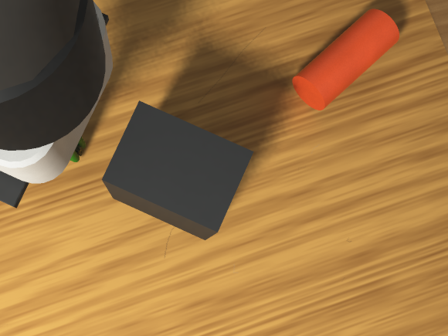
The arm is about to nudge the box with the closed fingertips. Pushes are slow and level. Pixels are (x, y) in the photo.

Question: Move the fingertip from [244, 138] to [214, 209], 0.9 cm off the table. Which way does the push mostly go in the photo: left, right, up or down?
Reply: down

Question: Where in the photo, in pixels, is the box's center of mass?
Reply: [175, 177]

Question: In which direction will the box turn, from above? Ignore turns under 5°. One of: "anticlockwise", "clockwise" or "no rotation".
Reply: clockwise
